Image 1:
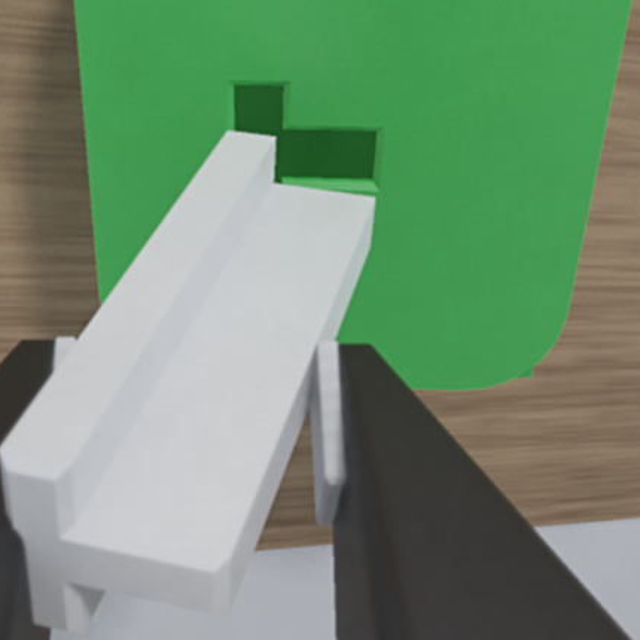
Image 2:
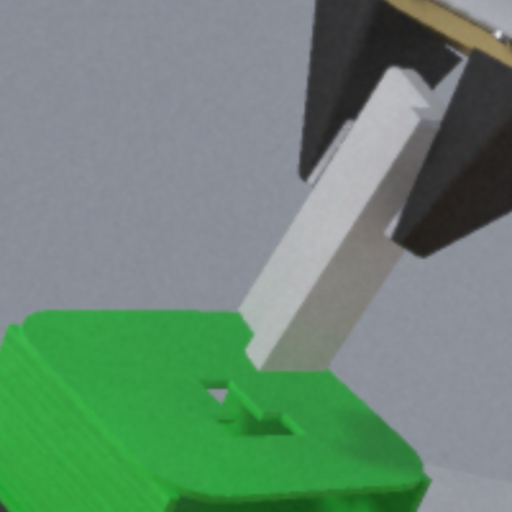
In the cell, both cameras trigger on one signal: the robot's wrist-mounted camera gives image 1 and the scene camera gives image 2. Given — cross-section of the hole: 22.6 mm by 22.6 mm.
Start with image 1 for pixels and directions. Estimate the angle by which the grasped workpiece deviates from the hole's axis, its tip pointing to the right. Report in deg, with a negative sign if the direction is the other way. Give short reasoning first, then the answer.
Tip at (299, 208)
50 mm back along its center line: (201, 399)
If it were straight, that would be at (285, 409)
The difference has a component of 84.6 px to the left
At about 8.98 px/mm, that's 84.6 / 8.98 = 9.4 mm
Its rear end leans asin(9.4 / 50) = 11° that way, so its tip points to the right
Answer: 11
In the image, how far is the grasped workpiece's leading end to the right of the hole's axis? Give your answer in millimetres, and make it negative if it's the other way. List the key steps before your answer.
Tip at (299, 208), hole at (303, 157)
Gap along the axis ≈ 19.1 mm
Pushed straight in, it lands at (303, 155)
Its miss has a component of 0.2 px to the left
Scale that way ≈ 6.29 px/mm
Offset = 0.2 / 6.29 = 0.0 mm
Answer: 0.0
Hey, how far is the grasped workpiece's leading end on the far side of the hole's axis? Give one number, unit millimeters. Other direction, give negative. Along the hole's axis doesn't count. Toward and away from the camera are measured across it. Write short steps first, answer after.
Image 1: tip at (299, 208), hole at (303, 157)
Image 2: tip at (268, 343), hole at (242, 407)
Let g be the gap along the axis, d the offset away from image 1's camera, and s the offset to the right in image 1
s ≈ 0.0 mm
In image 1 it looks 7.2 mm out along the axis: 0.4 g + 0.92 d = 7.2
In image 2 it looks 17.1 mm out along the axis: 0.9 g + 0.31 d + 0.3 s = 17.1
Solving: g = 19.2 mm, d = -0.5 mm
Answer: -0.5
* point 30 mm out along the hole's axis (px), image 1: (297, 246)
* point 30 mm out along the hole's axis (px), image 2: (286, 306)
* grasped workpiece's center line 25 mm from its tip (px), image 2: (316, 268)
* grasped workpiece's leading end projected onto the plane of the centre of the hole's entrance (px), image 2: (240, 407)
